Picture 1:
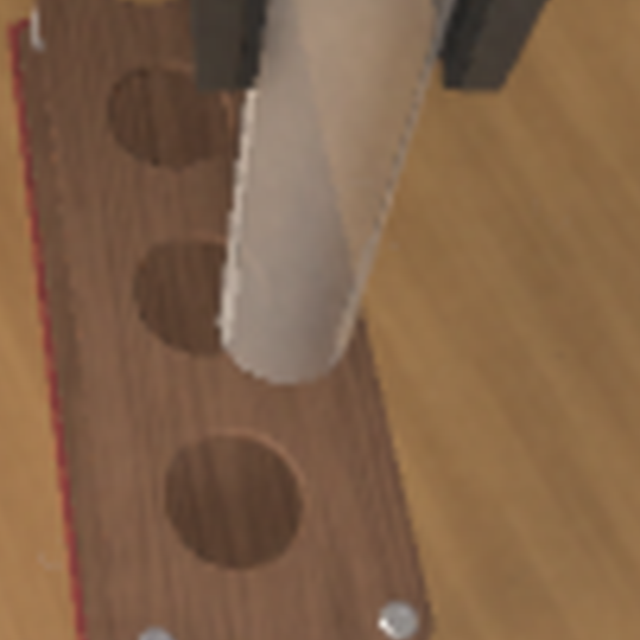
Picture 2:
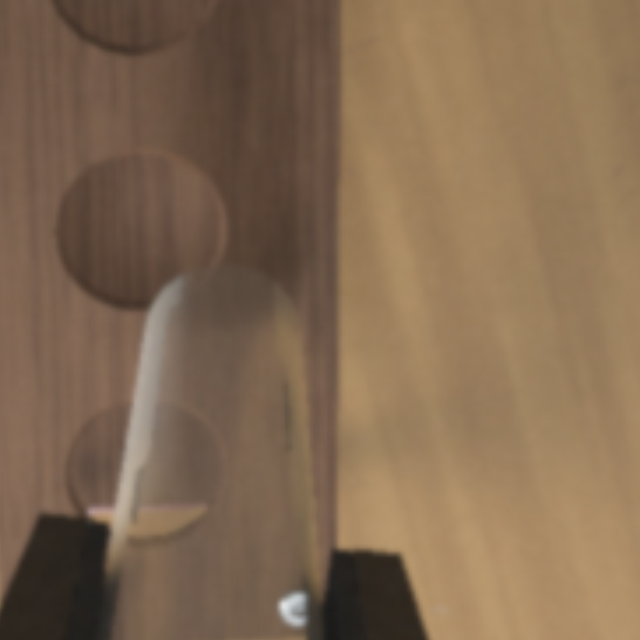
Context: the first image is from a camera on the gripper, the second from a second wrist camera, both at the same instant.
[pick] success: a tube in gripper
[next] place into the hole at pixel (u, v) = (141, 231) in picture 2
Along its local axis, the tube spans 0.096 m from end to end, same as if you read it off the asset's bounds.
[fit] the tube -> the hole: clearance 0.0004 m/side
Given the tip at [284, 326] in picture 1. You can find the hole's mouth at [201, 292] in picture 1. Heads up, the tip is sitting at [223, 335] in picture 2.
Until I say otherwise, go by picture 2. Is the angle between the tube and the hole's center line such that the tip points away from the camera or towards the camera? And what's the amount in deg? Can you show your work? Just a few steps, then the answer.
If it were straight, the tube would be seen about 22° from end-on
It's seen about 21° from end-on
Its tail end leans 22 - 21 = 1° towards the camera, so its tip points away from the camera
Answer: 1° away
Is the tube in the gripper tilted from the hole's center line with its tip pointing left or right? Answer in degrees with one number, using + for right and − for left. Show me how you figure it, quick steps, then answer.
Tip at [223, 335]
50 mm back along its center line: [216, 508]
If it were straight, that would be at [263, 512]
The difference has a component of 45.7 px left
At about 9.82 px/mm, that's 45.7 / 9.82 = 4.7 mm
Its tail end leans asin(4.7 / 50) = 5° that way, so its tip points right
Answer: 5
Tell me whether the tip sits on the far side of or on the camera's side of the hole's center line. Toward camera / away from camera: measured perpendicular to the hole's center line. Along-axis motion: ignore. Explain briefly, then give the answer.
Picture 2: tip at [223, 335], hole at [141, 231]
Picture 1: tip at [284, 326], hole at [201, 292]
Let g be the gap along the axis, d the offset away from picture 2's camera, and s the offset to the right in picture 2
s ≈ 8.2 mm
In picture 2 it looks 14.6 mm out along the axis: 0.31 g + 0.95 d - 0.05 s = 14.6
In picture 1 it looks -1.4 mm out along the axis: 0.48 g - 0.74 d + 0.46 s = -1.4
Solving: g = 9.0 mm, d = 12.9 mm
Answer: Far side
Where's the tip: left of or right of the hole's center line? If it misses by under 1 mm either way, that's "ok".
Right
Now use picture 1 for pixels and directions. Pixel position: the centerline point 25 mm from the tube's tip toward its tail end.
[301, 245]
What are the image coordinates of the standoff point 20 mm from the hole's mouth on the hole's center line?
[220, 229]
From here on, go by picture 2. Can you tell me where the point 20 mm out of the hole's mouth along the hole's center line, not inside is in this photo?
[147, 282]
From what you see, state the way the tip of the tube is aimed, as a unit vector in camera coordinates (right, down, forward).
[0.00, -0.27, 0.96]
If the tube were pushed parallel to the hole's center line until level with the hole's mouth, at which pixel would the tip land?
[218, 310]
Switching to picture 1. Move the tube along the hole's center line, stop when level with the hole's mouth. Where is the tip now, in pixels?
[273, 351]
